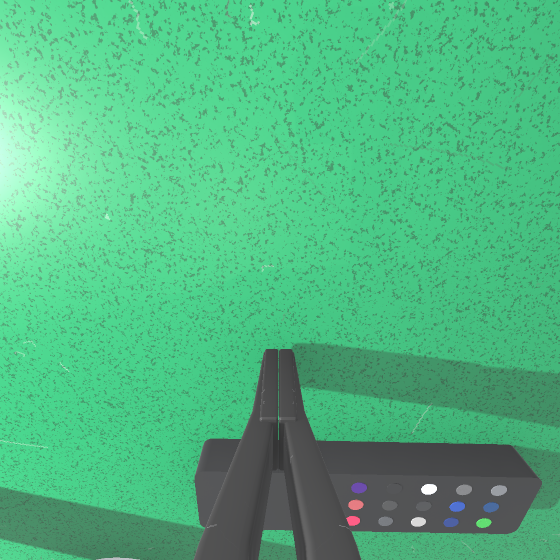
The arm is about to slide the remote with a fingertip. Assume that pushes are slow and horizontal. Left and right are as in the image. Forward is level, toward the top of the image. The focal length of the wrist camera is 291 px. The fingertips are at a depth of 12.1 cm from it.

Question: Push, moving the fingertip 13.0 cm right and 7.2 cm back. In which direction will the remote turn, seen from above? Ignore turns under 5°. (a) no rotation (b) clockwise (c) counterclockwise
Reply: b
